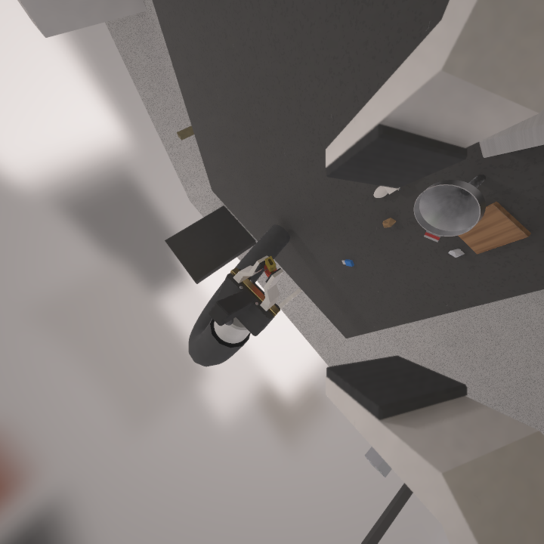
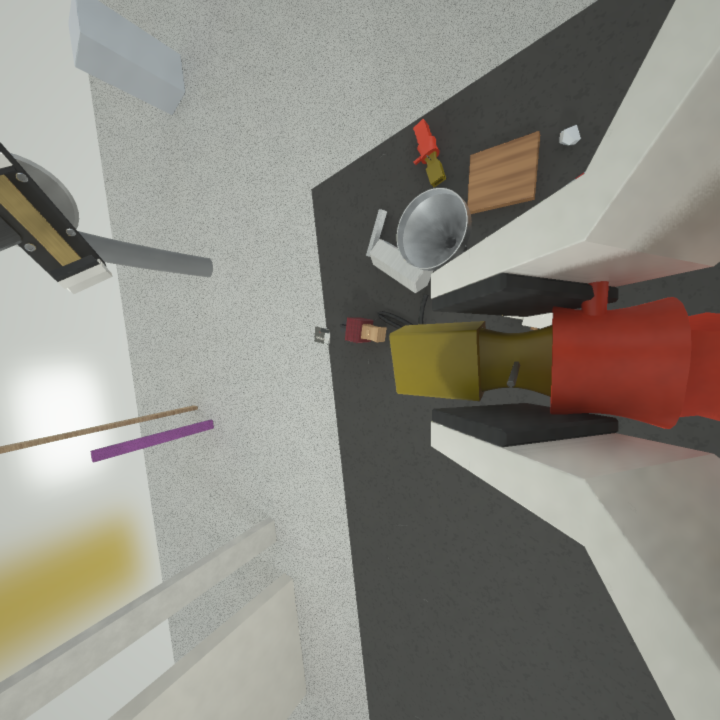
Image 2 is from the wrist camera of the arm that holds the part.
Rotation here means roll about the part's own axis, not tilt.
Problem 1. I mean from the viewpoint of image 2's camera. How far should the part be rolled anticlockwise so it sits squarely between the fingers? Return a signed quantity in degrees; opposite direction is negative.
-18

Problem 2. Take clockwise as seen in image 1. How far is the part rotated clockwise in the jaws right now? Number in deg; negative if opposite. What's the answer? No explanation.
18

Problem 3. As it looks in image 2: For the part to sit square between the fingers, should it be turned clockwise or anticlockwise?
Clockwise
